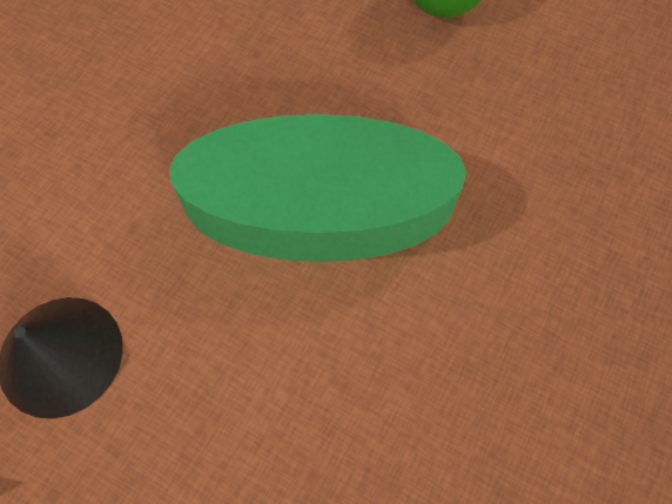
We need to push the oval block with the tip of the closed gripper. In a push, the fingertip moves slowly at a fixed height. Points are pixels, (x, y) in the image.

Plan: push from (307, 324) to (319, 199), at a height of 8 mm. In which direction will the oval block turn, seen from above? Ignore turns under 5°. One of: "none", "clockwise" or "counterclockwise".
none
